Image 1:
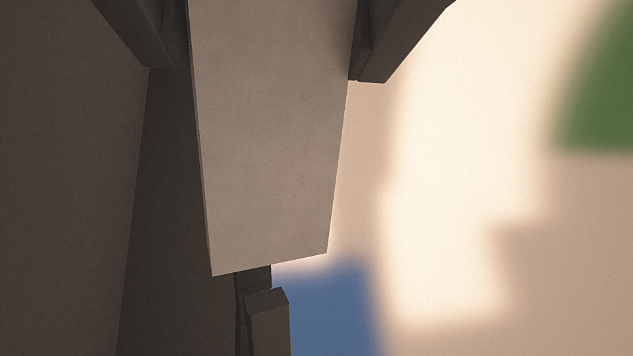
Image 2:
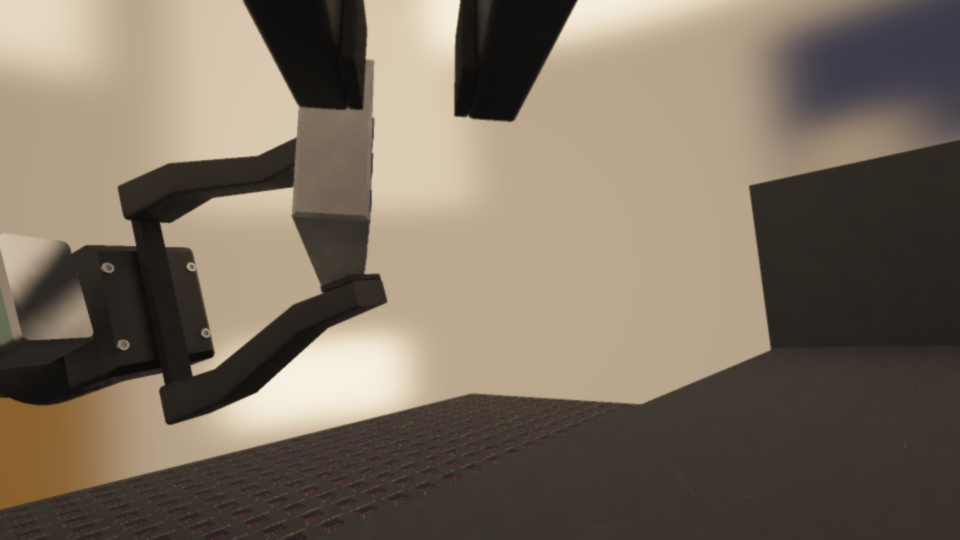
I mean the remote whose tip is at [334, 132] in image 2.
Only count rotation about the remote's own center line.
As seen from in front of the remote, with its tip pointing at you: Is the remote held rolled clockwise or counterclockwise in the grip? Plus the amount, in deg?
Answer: 16 degrees clockwise
